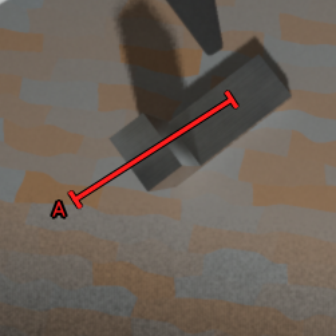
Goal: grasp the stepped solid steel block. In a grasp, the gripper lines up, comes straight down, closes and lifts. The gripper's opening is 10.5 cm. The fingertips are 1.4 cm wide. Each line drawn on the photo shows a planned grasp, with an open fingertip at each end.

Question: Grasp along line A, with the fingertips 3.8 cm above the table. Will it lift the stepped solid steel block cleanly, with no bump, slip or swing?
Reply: Yes
